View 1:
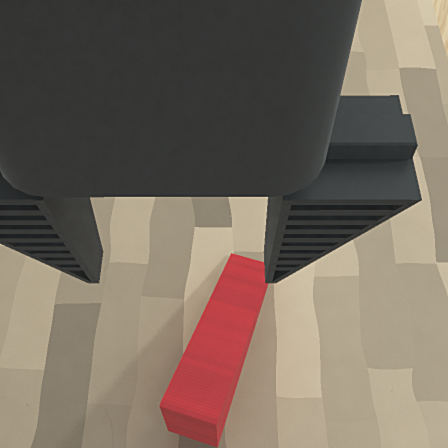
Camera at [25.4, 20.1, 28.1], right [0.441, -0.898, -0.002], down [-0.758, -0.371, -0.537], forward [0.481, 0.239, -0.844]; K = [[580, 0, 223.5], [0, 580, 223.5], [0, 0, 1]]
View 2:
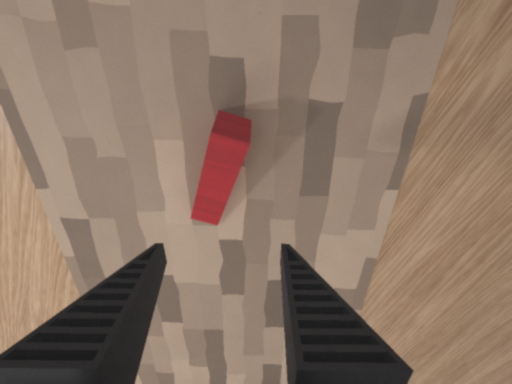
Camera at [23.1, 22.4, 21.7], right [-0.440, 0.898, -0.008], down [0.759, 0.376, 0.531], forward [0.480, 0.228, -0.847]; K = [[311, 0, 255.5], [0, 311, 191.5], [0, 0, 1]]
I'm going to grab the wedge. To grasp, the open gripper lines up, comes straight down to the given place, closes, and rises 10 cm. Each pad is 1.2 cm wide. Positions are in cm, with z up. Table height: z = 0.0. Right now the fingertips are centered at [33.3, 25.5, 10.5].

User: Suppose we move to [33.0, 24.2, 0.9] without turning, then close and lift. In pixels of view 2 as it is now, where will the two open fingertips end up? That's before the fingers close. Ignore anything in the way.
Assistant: [182, 152] and [258, 152]

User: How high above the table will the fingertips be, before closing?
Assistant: 0.9 cm

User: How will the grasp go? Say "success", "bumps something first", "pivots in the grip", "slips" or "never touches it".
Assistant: success
